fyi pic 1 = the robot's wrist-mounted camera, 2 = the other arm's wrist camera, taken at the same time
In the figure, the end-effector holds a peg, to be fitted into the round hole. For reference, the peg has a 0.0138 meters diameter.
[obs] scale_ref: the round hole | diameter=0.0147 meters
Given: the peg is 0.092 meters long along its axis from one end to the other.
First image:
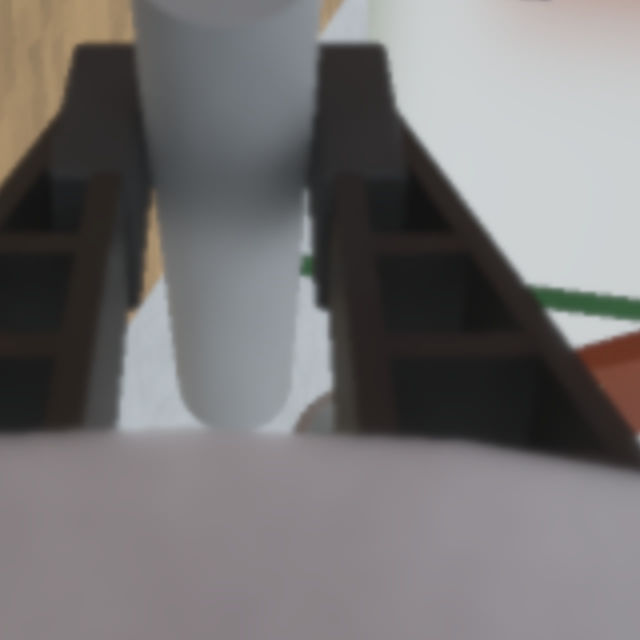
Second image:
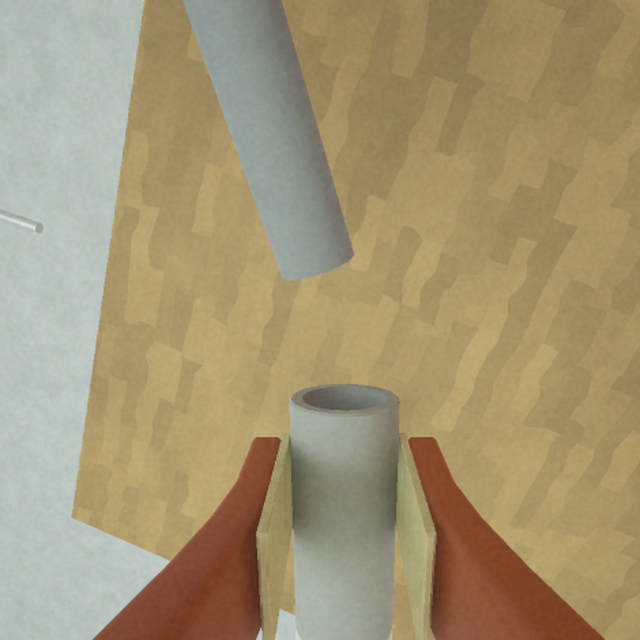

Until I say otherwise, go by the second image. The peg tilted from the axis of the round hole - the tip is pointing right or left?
right
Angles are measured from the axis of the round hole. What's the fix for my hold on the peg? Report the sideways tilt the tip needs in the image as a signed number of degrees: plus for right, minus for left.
-17°
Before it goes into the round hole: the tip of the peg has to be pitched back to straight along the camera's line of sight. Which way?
Toward the lens
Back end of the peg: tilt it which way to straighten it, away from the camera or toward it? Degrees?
Away from the camera, 12°
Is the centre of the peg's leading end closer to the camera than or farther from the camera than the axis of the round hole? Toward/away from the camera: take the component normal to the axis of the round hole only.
farther
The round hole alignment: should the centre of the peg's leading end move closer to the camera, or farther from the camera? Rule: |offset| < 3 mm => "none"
closer
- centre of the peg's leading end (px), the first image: x=234, y=379
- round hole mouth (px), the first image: x=360, y=437
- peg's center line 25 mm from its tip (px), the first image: x=233, y=303
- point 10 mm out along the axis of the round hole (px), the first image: x=349, y=394
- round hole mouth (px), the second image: x=344, y=397
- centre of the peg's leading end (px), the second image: x=317, y=264
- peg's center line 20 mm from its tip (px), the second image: x=280, y=148
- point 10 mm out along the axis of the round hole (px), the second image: x=344, y=339
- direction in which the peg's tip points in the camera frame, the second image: [0.29, 0.83, 0.48]
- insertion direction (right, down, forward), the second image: [0.00, 0.95, 0.30]
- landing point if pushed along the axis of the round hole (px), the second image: x=319, y=379
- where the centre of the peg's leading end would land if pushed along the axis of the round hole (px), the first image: x=268, y=474
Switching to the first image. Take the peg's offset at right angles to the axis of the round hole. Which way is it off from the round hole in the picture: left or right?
Left
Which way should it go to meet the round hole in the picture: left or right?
Right
